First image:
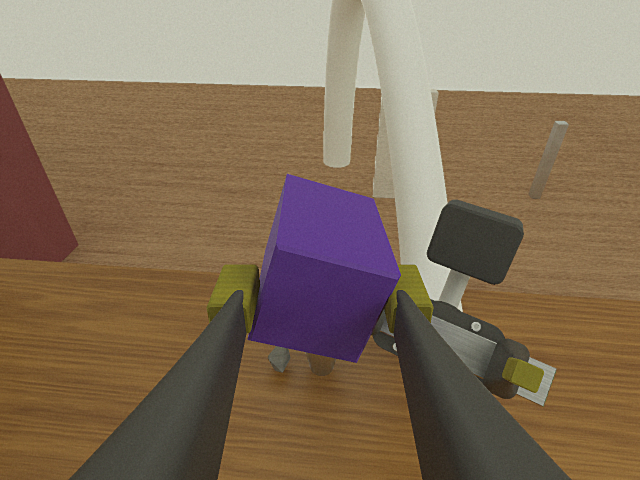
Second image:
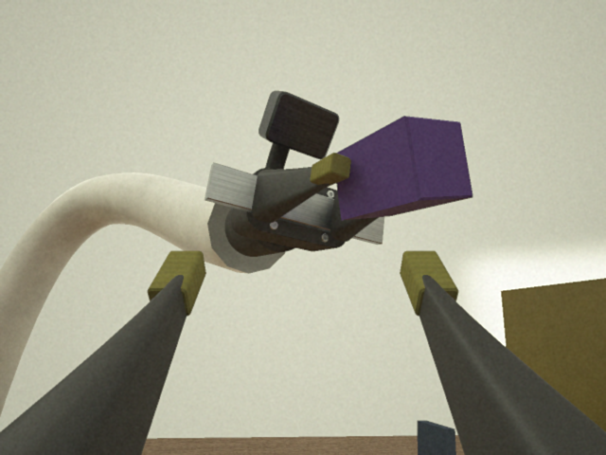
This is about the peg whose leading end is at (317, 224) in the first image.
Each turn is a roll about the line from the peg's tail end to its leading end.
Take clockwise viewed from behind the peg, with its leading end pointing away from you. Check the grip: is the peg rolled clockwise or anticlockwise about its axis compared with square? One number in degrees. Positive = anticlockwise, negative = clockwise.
-17
